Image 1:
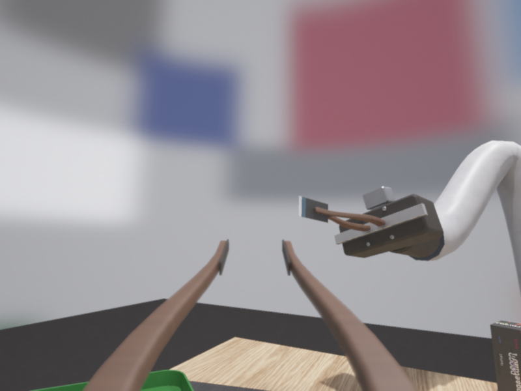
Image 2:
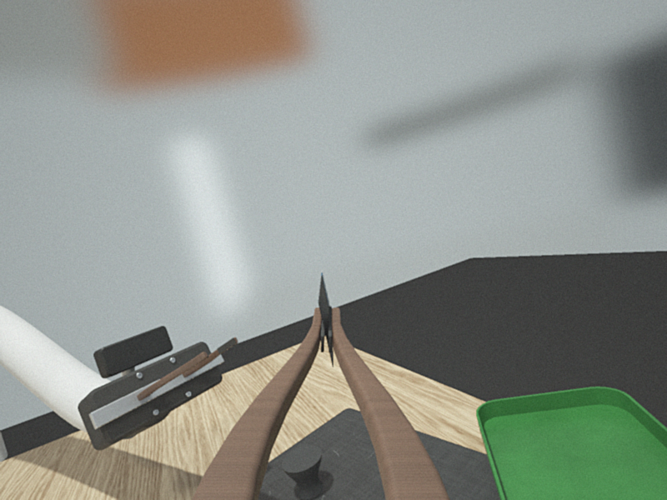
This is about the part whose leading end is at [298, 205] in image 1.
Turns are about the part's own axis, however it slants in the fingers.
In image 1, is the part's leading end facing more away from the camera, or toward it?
Toward
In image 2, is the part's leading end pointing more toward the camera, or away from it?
Away
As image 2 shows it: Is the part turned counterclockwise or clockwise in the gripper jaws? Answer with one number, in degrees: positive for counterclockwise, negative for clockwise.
+12
